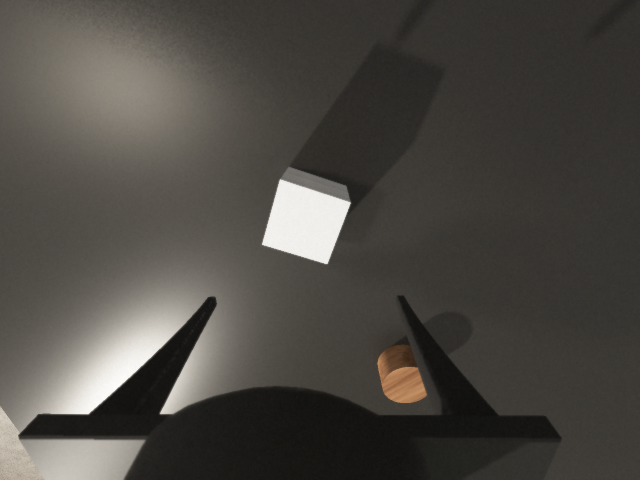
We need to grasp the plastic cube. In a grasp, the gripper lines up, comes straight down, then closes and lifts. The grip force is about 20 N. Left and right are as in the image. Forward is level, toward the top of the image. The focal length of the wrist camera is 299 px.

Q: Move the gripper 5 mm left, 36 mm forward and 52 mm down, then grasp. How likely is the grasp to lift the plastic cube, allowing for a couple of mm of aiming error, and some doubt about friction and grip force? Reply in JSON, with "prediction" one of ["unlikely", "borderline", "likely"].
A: {"prediction": "borderline"}

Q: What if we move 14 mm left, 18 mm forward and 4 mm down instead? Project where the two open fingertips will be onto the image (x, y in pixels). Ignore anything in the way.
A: (181, 259) and (365, 257)

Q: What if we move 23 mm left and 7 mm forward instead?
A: (160, 286) and (342, 285)
